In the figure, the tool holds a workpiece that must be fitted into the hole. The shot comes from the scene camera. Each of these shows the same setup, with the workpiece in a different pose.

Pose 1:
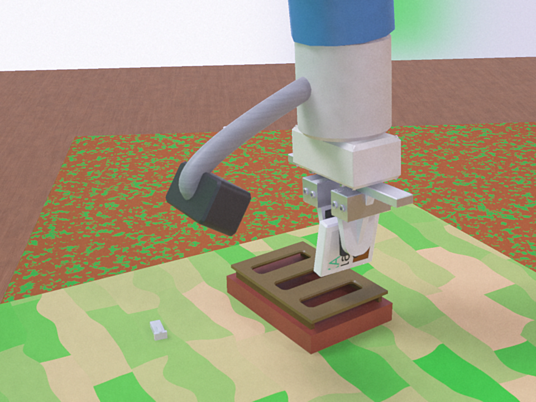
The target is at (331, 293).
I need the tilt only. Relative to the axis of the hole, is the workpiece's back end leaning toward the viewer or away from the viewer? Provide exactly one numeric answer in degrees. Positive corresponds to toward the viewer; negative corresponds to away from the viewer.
6
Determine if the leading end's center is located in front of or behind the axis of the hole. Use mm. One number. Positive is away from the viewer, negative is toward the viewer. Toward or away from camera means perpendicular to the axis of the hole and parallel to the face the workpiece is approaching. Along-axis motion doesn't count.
5
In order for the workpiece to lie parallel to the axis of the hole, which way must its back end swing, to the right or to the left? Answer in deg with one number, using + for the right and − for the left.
-5
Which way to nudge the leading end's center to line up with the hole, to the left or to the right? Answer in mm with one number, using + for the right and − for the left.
-7
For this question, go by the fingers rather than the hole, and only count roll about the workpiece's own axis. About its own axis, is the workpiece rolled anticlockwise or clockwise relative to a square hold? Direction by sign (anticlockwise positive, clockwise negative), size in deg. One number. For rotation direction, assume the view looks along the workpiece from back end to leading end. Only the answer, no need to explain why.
0
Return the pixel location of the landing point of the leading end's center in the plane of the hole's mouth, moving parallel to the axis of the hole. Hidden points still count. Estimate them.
(342, 289)

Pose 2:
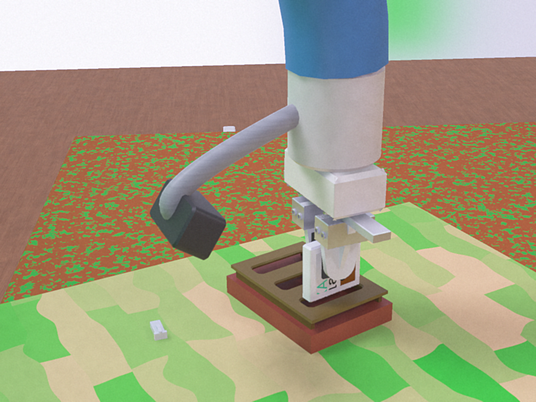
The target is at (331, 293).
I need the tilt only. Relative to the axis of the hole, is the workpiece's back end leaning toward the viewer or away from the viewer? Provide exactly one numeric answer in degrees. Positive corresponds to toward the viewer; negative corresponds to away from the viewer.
0
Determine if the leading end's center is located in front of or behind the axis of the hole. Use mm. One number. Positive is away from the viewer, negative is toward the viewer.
0
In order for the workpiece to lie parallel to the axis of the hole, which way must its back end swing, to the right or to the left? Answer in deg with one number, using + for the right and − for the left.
0
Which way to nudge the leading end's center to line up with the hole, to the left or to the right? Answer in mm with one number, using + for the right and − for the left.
0
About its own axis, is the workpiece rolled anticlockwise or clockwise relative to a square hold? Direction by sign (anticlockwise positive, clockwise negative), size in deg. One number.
10
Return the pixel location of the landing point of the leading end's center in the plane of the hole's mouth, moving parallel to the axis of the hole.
(331, 293)

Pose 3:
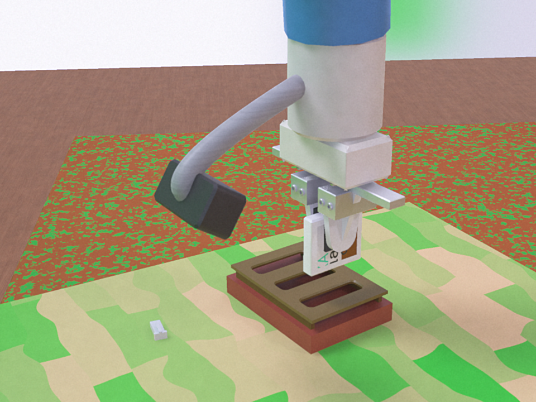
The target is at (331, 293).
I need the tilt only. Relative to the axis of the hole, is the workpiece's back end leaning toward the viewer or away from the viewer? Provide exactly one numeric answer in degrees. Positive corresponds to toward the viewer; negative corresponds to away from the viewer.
0
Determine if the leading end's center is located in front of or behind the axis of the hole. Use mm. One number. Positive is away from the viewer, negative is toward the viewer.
0
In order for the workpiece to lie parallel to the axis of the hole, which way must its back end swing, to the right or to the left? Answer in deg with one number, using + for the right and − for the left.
0
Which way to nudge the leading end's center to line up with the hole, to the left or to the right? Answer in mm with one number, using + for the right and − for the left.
0
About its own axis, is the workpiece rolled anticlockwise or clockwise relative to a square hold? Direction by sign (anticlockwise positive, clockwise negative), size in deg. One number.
0
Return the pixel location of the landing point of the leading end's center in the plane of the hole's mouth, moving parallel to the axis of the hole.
(331, 293)

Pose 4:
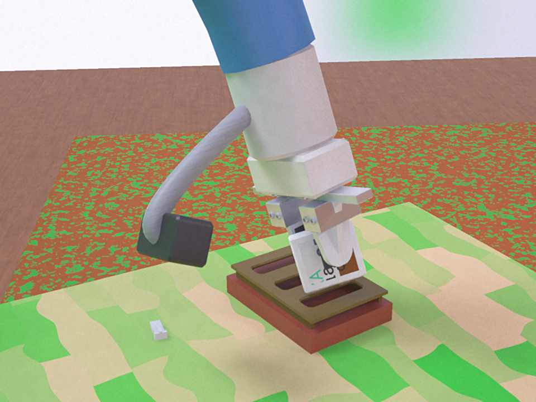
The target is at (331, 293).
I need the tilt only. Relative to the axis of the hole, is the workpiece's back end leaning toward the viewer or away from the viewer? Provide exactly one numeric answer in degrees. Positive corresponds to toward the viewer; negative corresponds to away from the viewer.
-7
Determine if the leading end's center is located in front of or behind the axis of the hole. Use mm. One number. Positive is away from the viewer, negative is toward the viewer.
-1
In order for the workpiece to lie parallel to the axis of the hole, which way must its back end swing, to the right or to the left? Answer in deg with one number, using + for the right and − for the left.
16
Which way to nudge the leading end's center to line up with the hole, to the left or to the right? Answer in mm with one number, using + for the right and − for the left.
-2
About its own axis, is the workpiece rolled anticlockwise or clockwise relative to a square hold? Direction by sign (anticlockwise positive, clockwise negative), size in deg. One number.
-28
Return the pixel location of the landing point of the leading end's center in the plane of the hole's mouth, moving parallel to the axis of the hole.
(335, 294)

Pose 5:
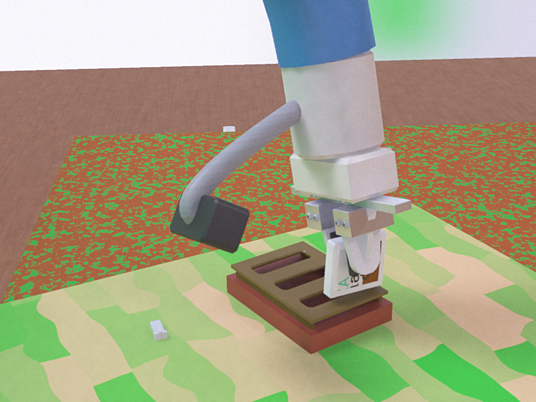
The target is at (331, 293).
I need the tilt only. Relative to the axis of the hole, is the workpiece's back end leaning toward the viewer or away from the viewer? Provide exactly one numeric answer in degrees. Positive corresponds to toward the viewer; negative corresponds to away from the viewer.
-1
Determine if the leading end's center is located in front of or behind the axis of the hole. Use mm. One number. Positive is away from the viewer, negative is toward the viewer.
0
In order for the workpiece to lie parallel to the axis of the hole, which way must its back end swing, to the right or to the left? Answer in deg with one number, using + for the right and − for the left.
-3
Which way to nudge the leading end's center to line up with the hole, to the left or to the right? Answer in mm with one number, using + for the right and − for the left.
-14
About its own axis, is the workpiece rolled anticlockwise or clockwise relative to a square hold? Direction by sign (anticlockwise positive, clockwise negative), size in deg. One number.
0
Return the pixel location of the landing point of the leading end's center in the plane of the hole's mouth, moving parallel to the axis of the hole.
(352, 294)

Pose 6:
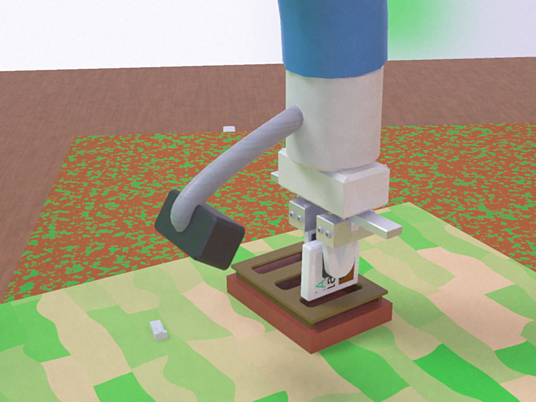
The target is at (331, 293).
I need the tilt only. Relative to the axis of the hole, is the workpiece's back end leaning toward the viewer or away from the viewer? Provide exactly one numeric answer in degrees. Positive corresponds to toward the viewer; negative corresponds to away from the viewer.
2
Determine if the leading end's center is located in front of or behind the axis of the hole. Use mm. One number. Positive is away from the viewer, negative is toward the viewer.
0
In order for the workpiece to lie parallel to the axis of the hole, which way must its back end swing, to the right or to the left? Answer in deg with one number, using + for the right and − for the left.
-2
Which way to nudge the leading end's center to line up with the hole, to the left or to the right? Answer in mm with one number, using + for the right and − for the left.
2
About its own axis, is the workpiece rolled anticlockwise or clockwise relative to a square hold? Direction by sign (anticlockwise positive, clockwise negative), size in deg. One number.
0
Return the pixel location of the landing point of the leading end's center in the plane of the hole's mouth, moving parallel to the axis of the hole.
(329, 293)

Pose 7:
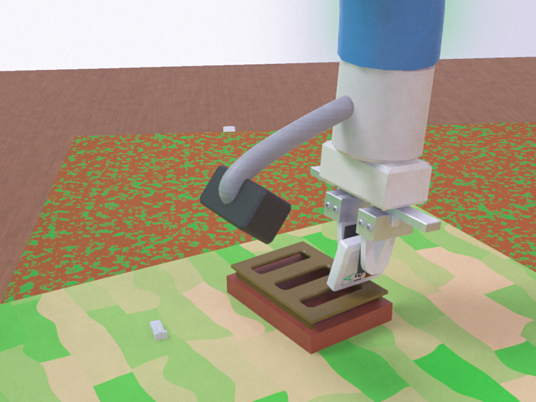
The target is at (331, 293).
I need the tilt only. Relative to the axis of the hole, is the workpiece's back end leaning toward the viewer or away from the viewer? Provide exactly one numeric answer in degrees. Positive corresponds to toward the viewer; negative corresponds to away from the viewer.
12
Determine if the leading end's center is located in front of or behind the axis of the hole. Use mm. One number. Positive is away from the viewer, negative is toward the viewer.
15
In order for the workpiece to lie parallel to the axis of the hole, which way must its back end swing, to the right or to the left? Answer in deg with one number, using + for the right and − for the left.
-12
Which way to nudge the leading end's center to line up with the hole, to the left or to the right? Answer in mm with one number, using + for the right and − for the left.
-15
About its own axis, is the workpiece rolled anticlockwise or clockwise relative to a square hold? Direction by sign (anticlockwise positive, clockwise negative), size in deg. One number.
0
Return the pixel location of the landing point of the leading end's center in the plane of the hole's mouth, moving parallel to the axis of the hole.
(354, 283)

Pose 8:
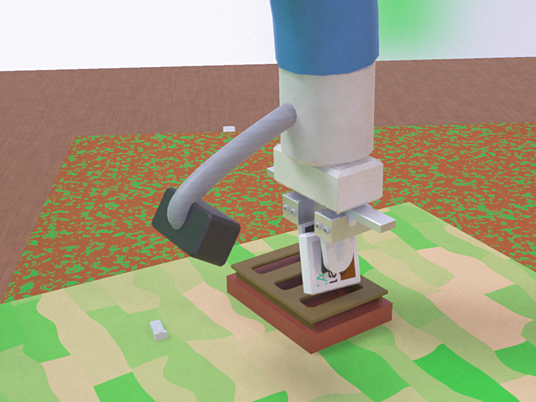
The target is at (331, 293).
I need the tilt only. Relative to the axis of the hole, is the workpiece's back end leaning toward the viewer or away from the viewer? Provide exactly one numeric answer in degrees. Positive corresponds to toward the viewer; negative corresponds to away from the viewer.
-17
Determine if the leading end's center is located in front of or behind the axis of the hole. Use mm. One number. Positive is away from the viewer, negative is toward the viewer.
0
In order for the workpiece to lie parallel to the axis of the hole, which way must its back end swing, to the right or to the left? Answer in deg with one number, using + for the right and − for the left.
7
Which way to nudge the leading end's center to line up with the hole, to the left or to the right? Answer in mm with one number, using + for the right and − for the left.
-1
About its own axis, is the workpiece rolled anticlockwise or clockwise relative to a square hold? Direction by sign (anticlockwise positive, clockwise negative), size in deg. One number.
-1
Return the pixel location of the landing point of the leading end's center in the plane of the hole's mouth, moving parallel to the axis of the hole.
(332, 293)
